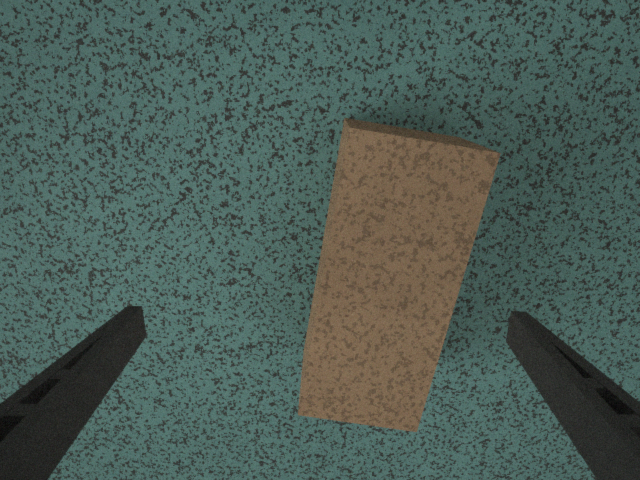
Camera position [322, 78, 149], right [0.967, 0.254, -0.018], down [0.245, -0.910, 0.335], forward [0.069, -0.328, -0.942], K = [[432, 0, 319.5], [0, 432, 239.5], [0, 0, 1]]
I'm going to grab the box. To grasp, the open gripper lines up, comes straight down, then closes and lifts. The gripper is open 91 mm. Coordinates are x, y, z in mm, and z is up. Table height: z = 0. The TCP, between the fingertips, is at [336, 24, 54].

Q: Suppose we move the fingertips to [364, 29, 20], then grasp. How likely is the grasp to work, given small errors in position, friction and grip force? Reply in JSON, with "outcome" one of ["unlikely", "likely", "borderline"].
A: {"outcome": "likely"}

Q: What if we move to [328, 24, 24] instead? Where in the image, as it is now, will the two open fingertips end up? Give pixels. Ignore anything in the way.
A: [157, 266] and [446, 270]

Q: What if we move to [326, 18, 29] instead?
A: [142, 287] and [437, 291]
